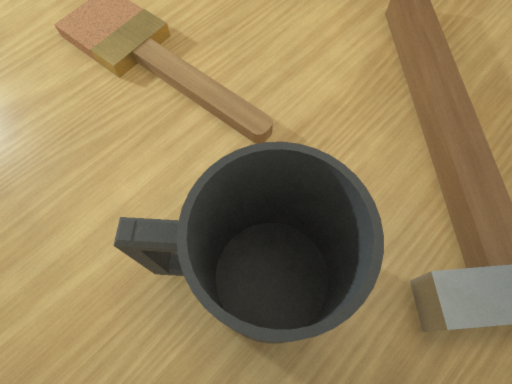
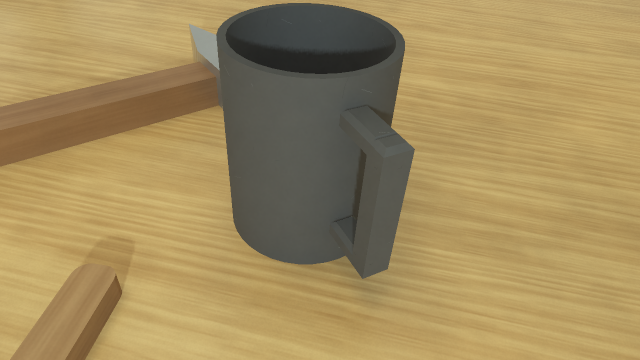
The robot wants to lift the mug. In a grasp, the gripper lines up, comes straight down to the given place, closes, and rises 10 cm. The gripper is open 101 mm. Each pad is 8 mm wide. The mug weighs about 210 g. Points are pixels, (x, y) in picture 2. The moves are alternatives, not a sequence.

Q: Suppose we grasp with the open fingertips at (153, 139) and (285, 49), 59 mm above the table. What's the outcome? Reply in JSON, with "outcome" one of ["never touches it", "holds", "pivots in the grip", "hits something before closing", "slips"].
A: {"outcome": "slips"}

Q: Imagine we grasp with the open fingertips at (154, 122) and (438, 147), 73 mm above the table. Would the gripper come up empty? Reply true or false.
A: false

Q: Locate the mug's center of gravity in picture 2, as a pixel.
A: (312, 153)

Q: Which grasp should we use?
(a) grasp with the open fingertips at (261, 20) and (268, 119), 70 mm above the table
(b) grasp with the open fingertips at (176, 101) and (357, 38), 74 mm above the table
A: (b)

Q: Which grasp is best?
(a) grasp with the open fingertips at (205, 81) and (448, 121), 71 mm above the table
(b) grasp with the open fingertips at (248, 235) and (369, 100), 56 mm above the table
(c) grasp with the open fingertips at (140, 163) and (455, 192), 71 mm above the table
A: (a)

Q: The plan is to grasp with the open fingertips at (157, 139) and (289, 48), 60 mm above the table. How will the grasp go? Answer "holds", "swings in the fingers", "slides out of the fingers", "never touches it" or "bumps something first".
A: slides out of the fingers

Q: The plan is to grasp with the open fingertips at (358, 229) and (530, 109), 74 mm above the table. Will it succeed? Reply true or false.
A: false
